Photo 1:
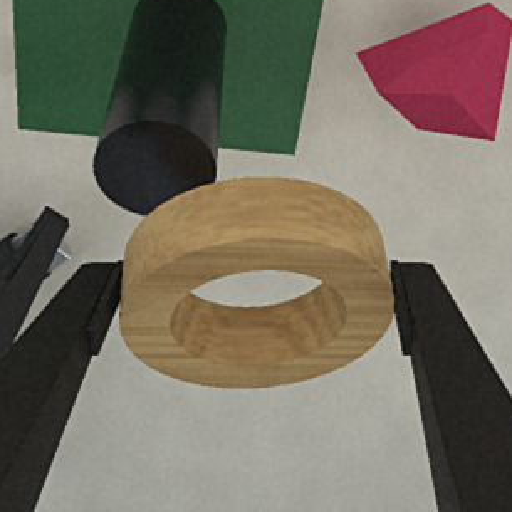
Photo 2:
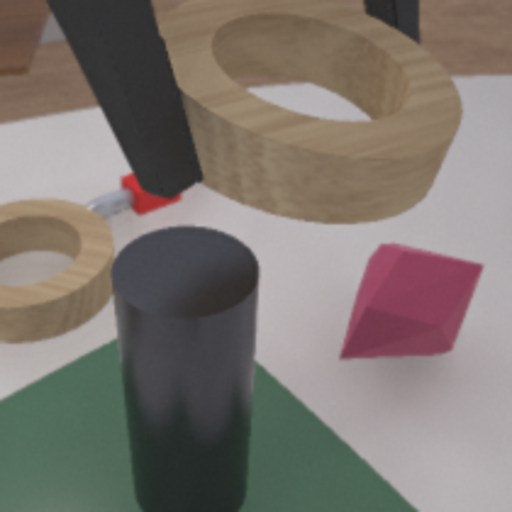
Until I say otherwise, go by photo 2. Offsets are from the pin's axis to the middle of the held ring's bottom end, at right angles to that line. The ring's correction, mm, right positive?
-15.5 mm
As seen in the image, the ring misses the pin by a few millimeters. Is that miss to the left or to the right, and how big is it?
To the right, 15.5 mm
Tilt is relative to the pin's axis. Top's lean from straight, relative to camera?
4.8° toward the camera.
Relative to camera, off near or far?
Far
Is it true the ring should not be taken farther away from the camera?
Yes
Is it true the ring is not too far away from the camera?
No
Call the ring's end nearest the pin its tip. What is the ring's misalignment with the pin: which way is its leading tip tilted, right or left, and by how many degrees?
Left, 9.7 degrees
